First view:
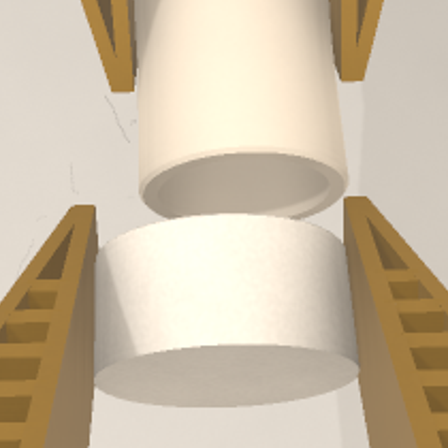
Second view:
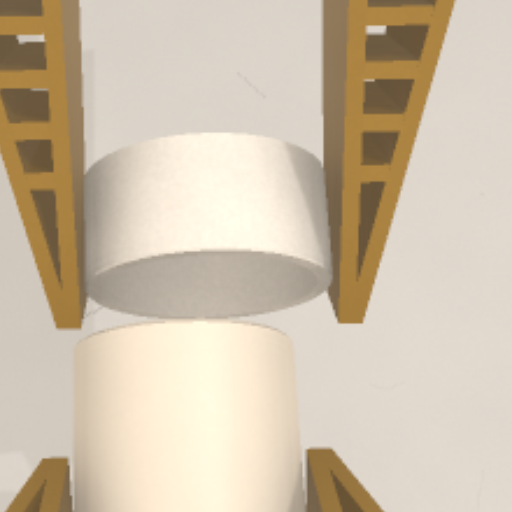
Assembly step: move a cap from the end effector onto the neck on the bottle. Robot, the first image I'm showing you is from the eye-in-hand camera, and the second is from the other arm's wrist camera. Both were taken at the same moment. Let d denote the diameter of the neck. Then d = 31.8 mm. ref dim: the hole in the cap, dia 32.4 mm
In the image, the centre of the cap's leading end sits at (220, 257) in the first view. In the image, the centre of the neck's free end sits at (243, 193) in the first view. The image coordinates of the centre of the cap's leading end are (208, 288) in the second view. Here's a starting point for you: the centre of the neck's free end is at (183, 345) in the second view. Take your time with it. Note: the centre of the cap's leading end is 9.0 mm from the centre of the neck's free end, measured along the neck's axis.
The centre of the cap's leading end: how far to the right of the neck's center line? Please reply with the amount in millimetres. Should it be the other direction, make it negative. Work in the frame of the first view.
-4.1
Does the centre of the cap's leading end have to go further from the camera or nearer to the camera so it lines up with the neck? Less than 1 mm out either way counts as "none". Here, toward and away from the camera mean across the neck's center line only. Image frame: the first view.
Nearer
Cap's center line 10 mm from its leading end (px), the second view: (205, 224)
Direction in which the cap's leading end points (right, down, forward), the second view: [0.03, 0.93, -0.36]
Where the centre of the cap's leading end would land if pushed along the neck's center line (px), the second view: (211, 347)
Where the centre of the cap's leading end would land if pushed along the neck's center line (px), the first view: (216, 199)
